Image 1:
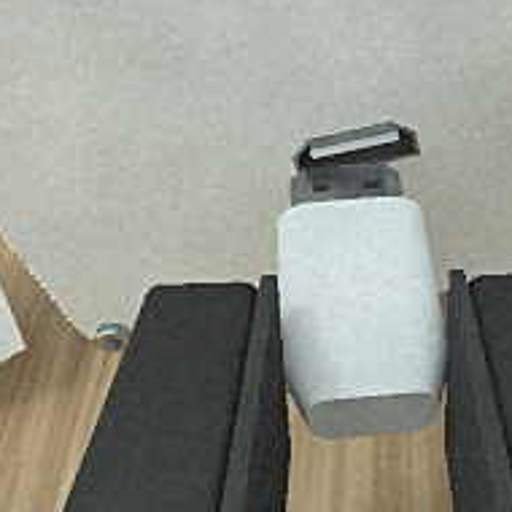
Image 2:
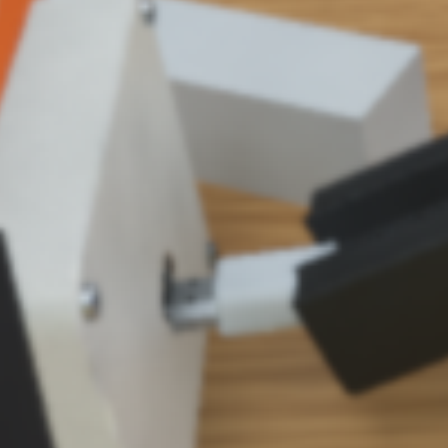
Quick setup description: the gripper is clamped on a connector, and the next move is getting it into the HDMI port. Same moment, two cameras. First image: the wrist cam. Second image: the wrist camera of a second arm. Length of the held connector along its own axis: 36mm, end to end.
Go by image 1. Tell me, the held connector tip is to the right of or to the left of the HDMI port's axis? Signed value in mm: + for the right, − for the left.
-1.5
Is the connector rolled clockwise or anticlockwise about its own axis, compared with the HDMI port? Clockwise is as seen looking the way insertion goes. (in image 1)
clockwise
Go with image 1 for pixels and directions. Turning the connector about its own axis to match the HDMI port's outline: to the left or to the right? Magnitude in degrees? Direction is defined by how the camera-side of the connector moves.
13° left
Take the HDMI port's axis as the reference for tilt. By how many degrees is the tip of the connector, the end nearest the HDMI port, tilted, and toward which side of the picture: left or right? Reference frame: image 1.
3° to the left
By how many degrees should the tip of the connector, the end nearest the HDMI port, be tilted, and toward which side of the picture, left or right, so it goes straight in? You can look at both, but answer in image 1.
3° to the right
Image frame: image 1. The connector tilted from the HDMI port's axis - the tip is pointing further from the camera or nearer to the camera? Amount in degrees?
1° further
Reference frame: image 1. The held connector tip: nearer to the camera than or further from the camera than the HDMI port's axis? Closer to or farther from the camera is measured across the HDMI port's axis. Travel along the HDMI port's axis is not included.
further
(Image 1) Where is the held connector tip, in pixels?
(344, 176)
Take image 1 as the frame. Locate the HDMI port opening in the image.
(354, 149)
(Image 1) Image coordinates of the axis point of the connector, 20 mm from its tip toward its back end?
(358, 295)
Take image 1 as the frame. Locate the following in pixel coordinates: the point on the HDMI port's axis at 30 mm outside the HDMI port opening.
(367, 341)
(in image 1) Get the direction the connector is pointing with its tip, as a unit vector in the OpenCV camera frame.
[-0.09, -0.75, 0.66]
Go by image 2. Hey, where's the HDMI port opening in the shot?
(166, 281)
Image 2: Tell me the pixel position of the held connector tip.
(172, 304)
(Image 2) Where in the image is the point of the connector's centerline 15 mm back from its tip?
(253, 293)
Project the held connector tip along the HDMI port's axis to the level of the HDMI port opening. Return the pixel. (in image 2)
(169, 304)
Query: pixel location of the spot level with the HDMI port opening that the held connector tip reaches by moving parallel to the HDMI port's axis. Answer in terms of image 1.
(343, 174)
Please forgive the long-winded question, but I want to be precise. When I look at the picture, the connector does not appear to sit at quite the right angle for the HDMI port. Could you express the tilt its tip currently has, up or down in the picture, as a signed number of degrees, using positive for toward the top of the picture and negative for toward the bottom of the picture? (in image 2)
-2°
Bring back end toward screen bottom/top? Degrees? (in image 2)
Toward screen bottom, 2°
